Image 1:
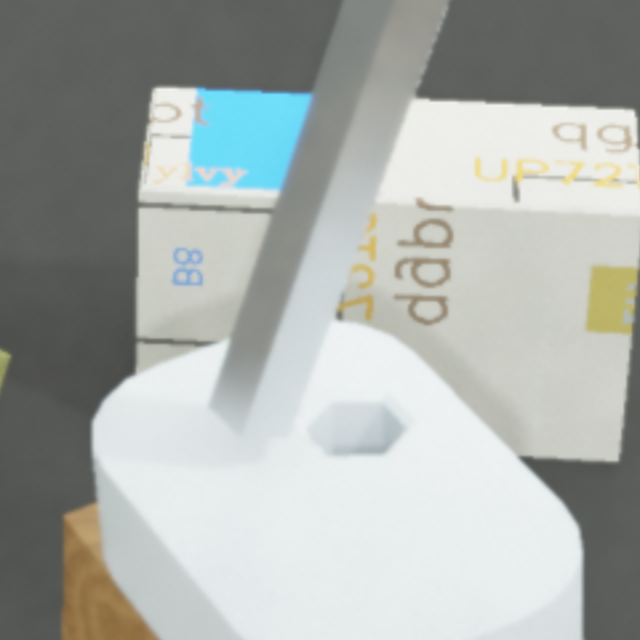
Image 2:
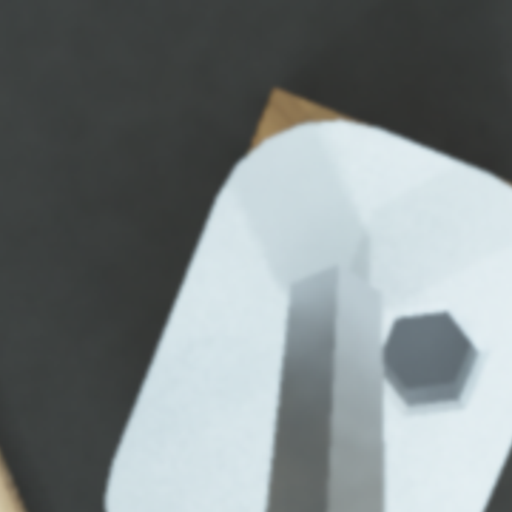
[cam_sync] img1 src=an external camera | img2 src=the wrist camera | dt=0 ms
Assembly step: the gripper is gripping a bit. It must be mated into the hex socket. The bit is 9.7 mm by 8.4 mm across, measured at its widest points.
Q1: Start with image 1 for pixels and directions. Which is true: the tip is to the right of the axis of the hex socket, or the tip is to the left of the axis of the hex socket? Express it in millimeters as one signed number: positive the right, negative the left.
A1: -9.9
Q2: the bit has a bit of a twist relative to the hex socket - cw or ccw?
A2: ccw
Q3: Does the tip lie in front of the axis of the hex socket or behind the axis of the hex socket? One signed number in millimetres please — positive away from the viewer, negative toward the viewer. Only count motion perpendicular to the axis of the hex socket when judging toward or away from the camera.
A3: -3.0
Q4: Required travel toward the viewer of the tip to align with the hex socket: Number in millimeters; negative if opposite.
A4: -3.0
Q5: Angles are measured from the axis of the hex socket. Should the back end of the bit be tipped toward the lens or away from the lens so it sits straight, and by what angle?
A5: Away from the lens, 12°
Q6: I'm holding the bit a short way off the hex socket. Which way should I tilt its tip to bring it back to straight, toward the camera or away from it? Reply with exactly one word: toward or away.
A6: toward
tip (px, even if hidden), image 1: (253, 407)
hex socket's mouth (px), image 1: (355, 422)
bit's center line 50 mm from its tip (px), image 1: (379, 48)
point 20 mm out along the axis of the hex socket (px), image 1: (348, 258)
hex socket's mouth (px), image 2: (427, 360)
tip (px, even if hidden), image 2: (333, 308)
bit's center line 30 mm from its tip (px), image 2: (325, 485)
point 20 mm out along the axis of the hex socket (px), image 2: (432, 394)
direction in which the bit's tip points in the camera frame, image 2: [0.03, -0.44, 0.90]
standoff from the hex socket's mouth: 4.9 mm
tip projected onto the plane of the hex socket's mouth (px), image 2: (335, 303)
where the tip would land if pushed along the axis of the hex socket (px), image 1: (256, 447)
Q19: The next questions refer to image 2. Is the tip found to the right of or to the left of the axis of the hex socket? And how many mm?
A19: left, 8.8 mm
